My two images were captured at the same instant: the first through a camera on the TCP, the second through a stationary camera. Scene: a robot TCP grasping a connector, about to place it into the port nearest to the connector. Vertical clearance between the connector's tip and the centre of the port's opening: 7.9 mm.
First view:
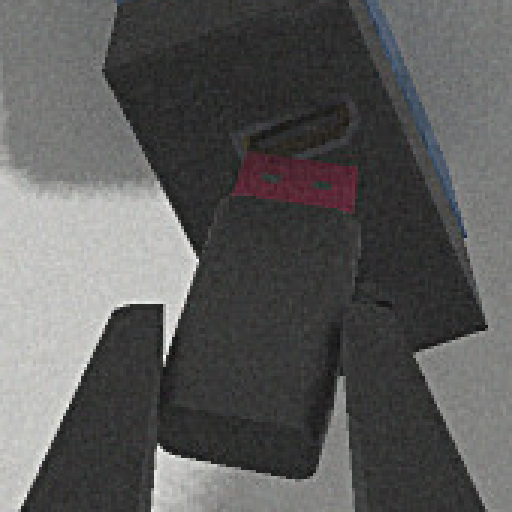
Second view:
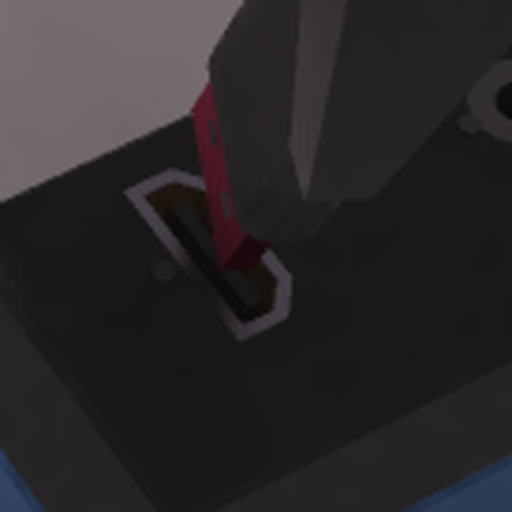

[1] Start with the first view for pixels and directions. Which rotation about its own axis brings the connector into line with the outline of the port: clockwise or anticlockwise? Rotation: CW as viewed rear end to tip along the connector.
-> anticlockwise
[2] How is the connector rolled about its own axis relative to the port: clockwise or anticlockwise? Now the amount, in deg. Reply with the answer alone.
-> clockwise, 22 degrees
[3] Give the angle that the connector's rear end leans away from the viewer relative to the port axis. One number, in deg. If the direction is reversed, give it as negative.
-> 4
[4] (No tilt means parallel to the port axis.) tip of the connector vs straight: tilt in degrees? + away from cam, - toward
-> -4°
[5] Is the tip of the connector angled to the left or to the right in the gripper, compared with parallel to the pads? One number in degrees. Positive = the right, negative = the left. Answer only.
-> 12
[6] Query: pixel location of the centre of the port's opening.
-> [298, 135]
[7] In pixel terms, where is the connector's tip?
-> [302, 172]
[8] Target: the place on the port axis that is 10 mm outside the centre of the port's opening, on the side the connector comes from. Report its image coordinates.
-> [302, 183]
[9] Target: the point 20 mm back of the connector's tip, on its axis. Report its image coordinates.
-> [270, 298]
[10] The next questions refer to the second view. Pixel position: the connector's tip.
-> [231, 189]
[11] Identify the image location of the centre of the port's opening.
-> [217, 247]
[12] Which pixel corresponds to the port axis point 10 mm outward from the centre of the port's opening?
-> [236, 175]
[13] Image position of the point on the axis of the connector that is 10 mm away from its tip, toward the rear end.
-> [268, 137]
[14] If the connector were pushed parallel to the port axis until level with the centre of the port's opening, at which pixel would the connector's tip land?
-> [216, 246]
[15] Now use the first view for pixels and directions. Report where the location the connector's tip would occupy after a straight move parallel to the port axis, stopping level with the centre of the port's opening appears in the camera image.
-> [299, 134]
